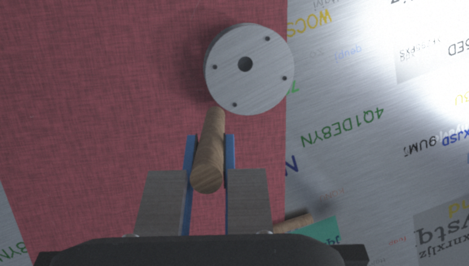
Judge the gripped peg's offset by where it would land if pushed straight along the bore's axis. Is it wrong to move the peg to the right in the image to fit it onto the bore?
No

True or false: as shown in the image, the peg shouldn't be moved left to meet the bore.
True

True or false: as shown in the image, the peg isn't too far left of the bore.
False

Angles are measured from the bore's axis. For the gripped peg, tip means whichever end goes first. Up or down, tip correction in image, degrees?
Up 5°

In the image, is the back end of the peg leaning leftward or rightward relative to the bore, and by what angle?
Leftward, 8°

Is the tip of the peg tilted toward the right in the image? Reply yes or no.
yes

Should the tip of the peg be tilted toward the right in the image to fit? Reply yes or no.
no

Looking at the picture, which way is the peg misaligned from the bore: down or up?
Down

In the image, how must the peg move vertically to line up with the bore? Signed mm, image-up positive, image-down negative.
+12.7 mm

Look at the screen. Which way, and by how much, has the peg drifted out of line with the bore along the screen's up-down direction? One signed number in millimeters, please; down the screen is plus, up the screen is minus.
+12.7 mm
